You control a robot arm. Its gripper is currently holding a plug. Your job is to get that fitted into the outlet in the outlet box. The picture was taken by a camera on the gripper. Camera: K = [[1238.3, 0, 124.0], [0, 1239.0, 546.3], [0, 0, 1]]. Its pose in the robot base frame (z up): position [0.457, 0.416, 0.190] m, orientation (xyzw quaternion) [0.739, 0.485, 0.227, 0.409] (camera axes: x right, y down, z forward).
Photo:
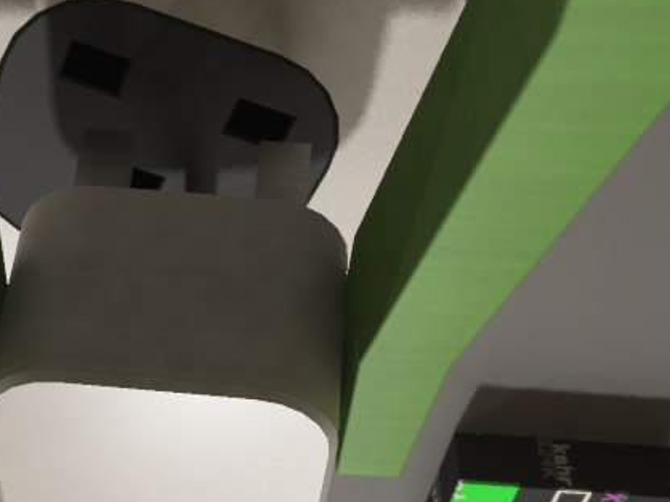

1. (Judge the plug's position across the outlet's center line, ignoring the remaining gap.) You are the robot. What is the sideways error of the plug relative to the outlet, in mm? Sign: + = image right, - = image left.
+6.0 mm
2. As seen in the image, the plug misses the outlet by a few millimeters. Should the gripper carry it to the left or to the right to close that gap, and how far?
To the left, 6.0 mm
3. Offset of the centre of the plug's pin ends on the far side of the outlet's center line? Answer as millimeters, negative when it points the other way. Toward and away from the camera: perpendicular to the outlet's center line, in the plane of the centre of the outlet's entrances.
4.3
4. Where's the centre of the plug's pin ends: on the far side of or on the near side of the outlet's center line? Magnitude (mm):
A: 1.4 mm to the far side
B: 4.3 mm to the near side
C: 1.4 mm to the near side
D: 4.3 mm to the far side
D
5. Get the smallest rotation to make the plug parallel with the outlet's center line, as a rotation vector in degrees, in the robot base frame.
[-6, -3, 0]
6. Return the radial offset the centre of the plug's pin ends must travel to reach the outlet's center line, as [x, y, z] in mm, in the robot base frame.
[-6.5, -3.5, 0.0]
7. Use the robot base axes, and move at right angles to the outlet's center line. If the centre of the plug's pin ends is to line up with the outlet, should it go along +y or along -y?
-y
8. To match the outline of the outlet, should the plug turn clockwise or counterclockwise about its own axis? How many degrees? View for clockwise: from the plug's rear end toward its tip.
clockwise, 20°
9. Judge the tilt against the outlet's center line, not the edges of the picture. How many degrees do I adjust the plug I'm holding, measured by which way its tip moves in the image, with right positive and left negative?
-4°
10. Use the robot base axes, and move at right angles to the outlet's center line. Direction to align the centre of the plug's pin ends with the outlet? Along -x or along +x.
-x
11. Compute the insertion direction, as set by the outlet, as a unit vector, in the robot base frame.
[0.00, 0.00, -1.00]
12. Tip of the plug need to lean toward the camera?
No
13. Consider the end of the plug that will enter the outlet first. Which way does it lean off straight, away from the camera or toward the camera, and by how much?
Toward the camera, 5°
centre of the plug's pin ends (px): [195, 200]
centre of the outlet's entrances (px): [152, 156]
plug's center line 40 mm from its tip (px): [161, 450]
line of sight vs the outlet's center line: 38°
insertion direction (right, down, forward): [0.06, -0.82, 0.56]
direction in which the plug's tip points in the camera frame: [0.13, -0.87, 0.48]
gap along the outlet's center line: 3.2 mm
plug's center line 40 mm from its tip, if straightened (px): [185, 433]
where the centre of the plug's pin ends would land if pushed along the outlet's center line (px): [196, 184]
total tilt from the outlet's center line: 6°
